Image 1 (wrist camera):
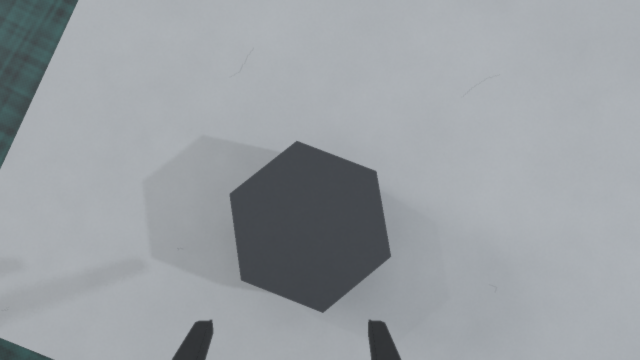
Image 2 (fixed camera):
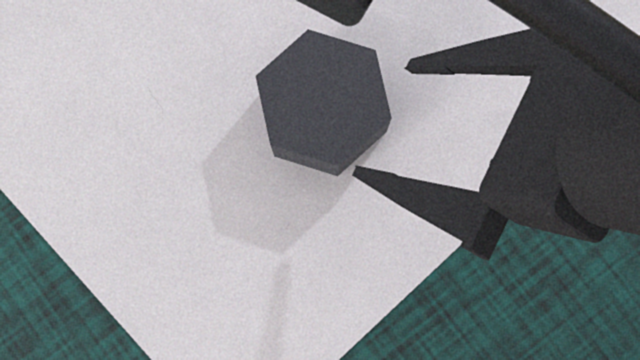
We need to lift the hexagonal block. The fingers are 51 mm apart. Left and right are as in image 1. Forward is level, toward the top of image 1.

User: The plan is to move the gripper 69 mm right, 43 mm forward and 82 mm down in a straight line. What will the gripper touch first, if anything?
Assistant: The hexagonal block
